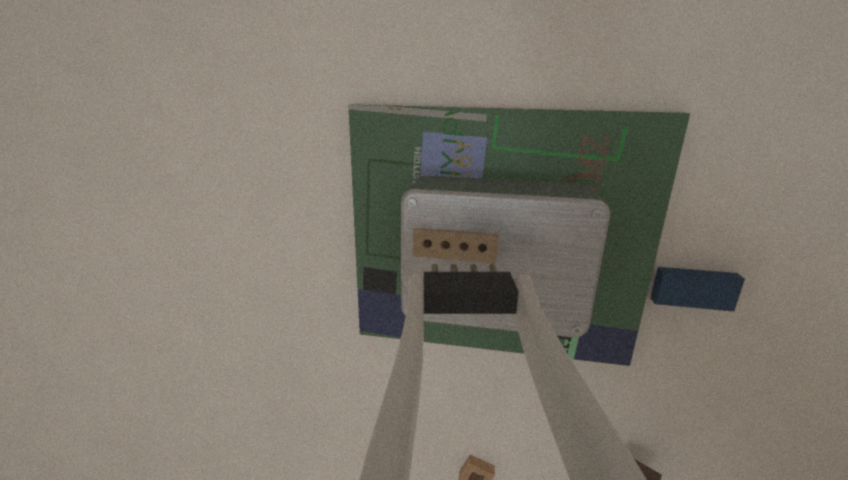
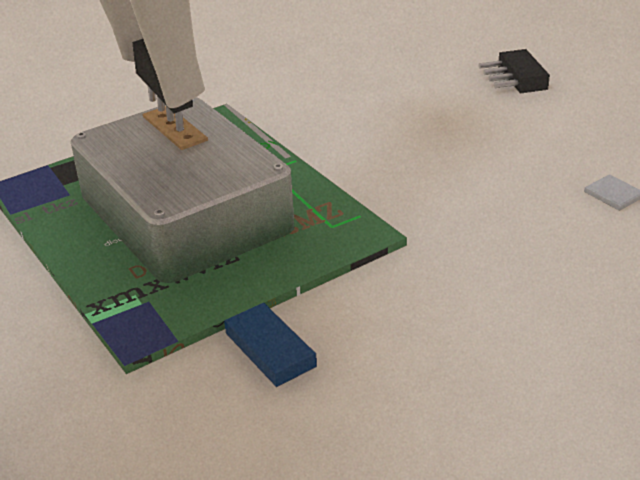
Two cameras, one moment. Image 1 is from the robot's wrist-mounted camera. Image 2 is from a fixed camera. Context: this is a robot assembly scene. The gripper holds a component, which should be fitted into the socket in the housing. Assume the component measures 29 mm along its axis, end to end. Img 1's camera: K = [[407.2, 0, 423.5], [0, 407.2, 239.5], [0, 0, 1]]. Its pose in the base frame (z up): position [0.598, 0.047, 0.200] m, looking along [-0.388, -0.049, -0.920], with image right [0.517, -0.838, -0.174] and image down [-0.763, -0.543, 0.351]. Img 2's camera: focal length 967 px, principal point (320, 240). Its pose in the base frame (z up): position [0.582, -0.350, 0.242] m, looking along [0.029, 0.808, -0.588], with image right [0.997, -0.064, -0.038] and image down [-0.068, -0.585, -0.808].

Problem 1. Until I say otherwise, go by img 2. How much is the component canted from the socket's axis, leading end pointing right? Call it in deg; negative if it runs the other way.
-3

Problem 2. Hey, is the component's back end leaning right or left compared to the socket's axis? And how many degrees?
Right, 3 degrees

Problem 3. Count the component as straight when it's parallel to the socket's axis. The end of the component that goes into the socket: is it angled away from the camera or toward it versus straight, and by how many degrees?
Away from the camera, 10°

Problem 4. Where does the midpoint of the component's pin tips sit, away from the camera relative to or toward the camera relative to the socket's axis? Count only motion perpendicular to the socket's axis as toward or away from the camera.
Toward

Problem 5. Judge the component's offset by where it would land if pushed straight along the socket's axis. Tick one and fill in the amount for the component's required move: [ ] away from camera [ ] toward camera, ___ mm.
Away from camera, 6.6 mm

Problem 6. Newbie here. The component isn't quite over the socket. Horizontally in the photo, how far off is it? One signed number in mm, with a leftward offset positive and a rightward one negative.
+2.8 mm

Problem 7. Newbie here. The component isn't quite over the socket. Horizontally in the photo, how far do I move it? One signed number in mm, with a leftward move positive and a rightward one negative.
-2.8 mm
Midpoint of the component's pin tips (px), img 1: (463, 267)
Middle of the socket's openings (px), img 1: (454, 246)
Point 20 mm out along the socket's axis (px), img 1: (449, 265)
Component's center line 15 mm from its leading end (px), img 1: (466, 284)
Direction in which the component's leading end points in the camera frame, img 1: [0.00, -0.38, 0.92]
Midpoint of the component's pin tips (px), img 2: (166, 114)
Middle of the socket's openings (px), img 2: (174, 125)
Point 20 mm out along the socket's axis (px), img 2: (168, 84)
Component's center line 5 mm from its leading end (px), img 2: (165, 104)
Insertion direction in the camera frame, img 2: [0.04, 0.81, 0.59]
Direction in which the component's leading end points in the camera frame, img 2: [-0.04, 0.71, 0.71]
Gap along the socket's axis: 9.4 mm
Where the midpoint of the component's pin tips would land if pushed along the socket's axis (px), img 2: (168, 133)
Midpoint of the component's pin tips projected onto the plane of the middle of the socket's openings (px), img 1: (465, 258)
